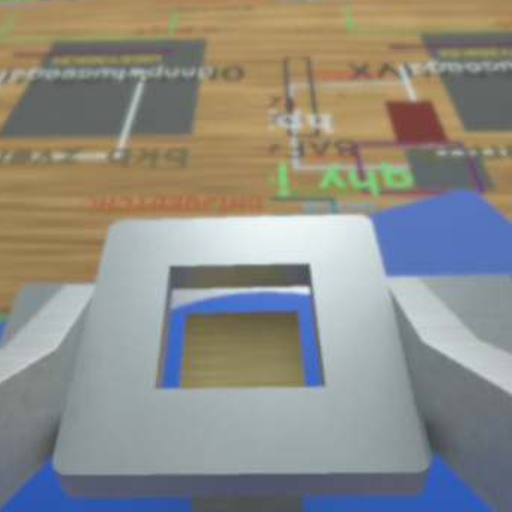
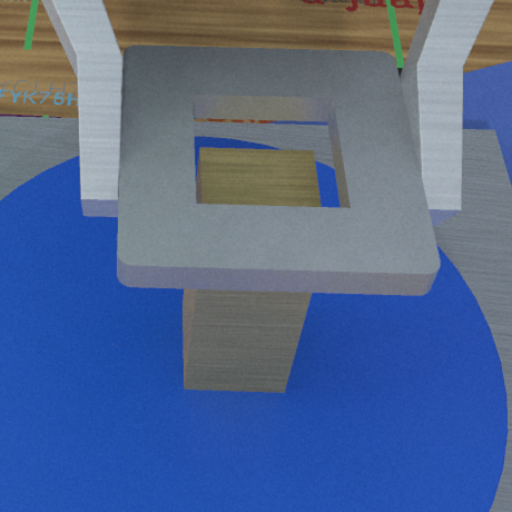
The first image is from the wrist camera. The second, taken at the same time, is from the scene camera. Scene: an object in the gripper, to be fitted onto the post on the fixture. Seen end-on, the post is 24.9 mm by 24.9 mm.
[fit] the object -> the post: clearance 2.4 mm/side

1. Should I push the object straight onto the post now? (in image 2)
Yes. It's lined up and straight, so slide it straight on.
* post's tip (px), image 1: (241, 358)
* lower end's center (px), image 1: (240, 344)
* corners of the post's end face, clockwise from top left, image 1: (185, 312), (297, 310), (308, 413), (176, 414)
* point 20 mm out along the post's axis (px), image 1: (238, 291)
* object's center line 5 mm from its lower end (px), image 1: (240, 328)
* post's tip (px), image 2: (260, 193)
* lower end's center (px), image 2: (263, 172)
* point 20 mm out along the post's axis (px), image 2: (272, 128)
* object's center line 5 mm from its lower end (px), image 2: (266, 156)
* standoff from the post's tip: 5.7 mm
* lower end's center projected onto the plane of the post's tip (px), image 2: (260, 189)
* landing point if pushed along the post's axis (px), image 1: (241, 362)
